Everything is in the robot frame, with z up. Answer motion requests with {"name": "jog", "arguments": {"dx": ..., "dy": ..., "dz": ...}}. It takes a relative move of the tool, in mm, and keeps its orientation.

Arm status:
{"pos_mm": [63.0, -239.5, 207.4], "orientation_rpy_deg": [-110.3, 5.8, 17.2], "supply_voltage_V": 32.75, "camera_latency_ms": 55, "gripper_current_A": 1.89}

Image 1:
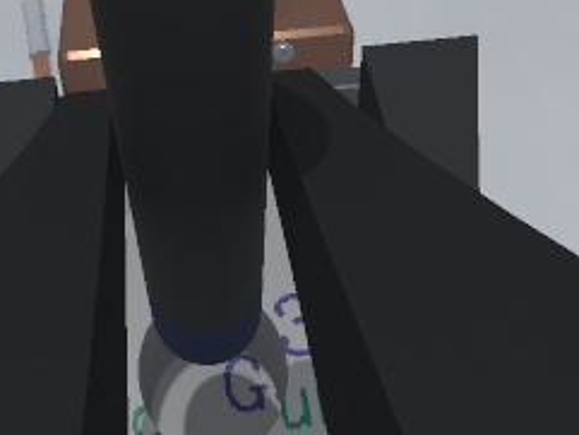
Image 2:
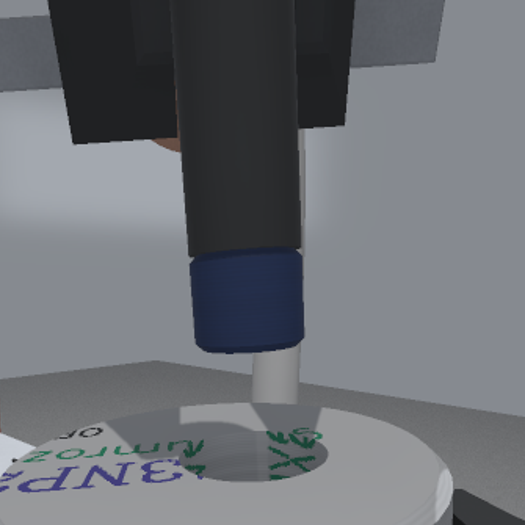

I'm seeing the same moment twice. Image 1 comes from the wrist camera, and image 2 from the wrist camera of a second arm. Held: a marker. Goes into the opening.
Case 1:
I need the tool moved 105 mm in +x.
{"name": "jog", "arguments": {"dx": 105.0, "dy": 0.0, "dz": 0.0}}
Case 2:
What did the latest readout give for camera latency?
55 ms
